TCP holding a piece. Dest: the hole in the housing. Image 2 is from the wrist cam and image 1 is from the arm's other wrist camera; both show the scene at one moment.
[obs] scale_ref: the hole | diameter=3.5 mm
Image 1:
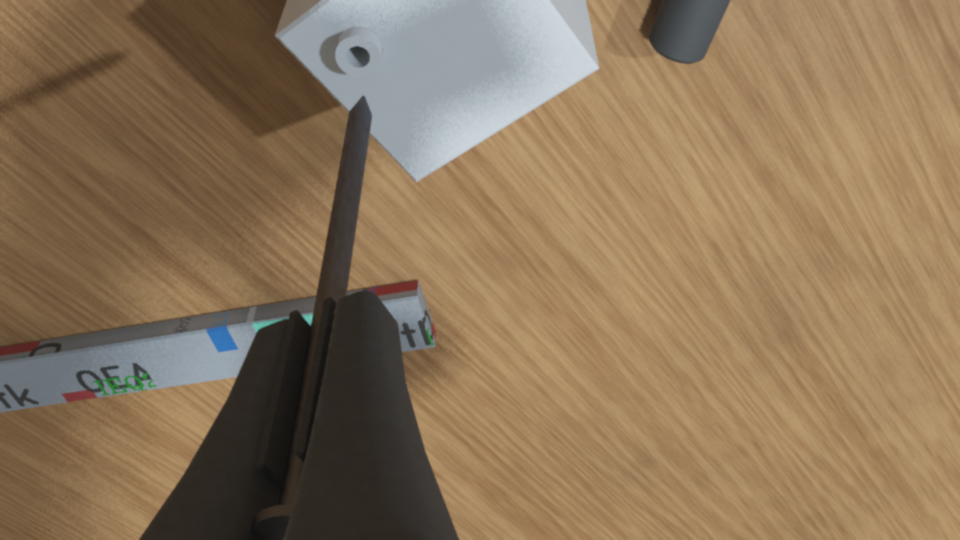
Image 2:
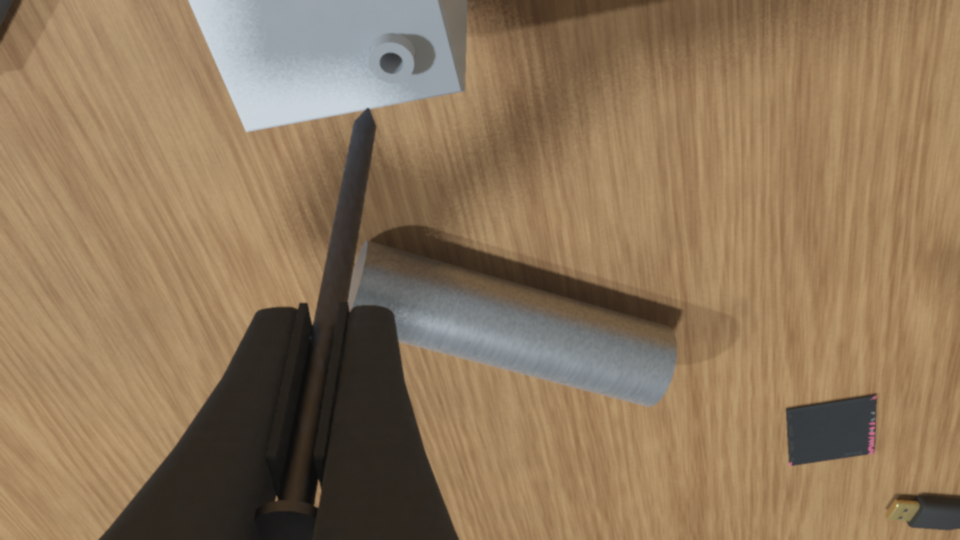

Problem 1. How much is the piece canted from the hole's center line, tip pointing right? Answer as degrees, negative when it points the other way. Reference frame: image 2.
0
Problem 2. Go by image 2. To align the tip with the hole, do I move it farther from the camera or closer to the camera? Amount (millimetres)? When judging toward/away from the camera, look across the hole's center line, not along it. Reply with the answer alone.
0.5 mm closer
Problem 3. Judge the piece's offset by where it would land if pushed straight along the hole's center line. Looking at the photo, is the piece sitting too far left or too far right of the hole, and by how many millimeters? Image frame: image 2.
Too far left, 2.2 mm
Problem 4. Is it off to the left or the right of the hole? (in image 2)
left
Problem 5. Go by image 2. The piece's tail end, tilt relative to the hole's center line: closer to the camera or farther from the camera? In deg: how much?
1 degree closer
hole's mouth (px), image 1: (358, 57)
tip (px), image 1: (363, 97)
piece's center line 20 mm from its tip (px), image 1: (349, 185)
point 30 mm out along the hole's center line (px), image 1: (334, 175)
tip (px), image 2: (368, 108)
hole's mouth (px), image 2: (391, 63)
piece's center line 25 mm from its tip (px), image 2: (348, 217)
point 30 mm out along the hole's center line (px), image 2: (373, 180)
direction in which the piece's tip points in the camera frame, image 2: [0.00, -0.64, 0.77]
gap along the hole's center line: 12.9 mm
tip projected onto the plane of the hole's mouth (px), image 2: (376, 63)
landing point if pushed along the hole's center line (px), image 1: (371, 51)
